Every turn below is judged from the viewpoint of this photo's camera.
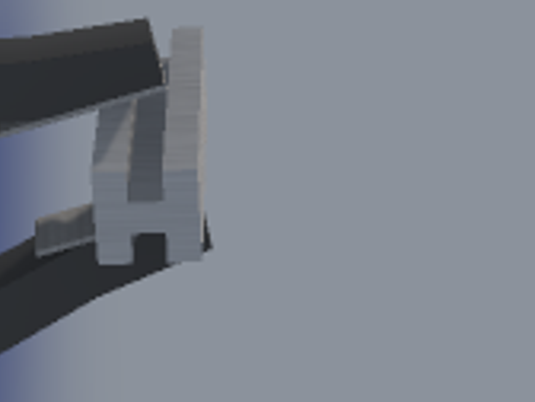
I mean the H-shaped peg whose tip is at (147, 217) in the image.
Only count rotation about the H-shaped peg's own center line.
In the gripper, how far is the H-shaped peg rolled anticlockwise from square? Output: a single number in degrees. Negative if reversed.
-13
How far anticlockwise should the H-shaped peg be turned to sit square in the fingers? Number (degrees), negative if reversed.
13
